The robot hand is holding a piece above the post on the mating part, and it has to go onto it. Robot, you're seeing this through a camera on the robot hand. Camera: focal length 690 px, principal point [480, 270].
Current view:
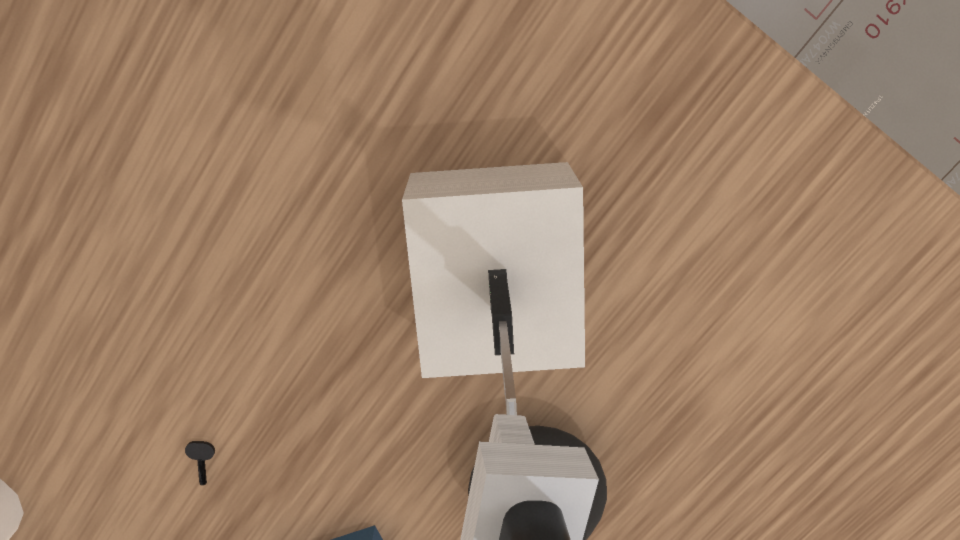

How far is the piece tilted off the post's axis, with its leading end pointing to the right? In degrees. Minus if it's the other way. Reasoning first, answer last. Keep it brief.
Leading end at [504, 442]
30 mm back along its center line: [525, 517]
If it were straight, that would be at [510, 517]
The difference has a component of 14.7 px to the right
At about 4.18 px/mm, that's 14.7 / 4.18 = 3.5 mm
Its rear end leans asin(3.5 / 30) = 7° that way, so its leading end points to the left
So: -7
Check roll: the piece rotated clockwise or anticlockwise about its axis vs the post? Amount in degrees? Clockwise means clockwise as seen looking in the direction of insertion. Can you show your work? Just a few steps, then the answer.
Across its leading end, its midline runs from [488, 441] to [519, 443]
Matched to the post, that would run from [488, 444] to [519, 440]
So it's rolled about 13° clockwise
So: clockwise, 13 deg
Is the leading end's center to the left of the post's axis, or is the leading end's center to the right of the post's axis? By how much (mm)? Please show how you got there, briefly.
Leading end at [504, 442], post at [512, 418]
Gap along the axis ≈ 12.5 mm
Pushed straight on, it lands at [501, 417]
Its miss has a component of 10.3 px to the left
Scale that way ≈ 3.37 px/mm
Offset = 10.3 / 3.37 = 3.1 mm
So: left, 3.1 mm
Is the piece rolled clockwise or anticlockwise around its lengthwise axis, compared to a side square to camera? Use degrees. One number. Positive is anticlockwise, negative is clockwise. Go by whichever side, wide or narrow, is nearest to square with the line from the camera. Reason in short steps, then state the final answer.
Across its leading end, its midline runs from [488, 441] to [519, 443]
Square to the camera, that would run from [488, 447] to [519, 438]
So it's rolled about 23° clockwise
So: -23
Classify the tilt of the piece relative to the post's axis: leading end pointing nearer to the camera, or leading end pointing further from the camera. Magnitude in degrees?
nearer, 1 deg
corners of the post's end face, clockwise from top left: [509, 402], [513, 401], [515, 433], [510, 433]
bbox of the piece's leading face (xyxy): [483, 413, 525, 470]
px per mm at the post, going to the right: 3.4
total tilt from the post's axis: 7 deg
